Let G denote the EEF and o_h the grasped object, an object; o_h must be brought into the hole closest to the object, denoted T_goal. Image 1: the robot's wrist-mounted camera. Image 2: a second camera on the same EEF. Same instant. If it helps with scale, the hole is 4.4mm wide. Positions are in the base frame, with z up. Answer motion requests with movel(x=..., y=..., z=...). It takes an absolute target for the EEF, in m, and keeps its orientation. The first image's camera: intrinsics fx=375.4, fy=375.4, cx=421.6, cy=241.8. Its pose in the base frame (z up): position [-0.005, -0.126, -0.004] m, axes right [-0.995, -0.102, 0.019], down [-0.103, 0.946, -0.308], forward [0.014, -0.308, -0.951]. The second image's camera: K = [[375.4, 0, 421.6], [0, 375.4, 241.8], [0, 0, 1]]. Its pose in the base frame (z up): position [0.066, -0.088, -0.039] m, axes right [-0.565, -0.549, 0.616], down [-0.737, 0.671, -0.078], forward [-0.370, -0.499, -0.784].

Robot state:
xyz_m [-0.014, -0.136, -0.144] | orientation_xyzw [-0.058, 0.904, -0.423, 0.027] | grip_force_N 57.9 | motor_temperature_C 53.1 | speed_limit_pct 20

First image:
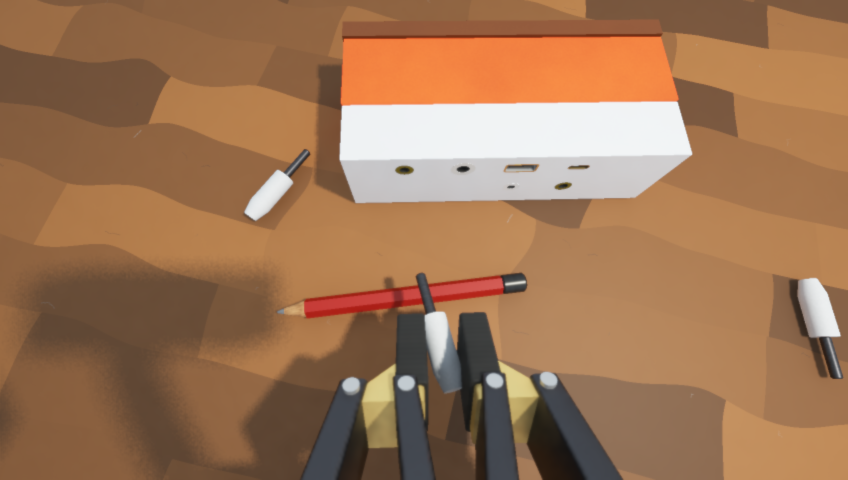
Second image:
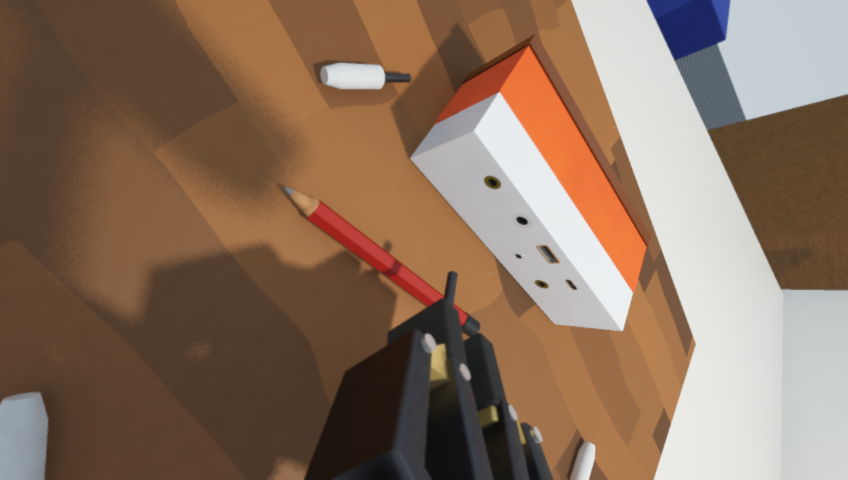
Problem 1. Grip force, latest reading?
57.9 N

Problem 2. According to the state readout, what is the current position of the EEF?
[-0.014, -0.136, -0.144]
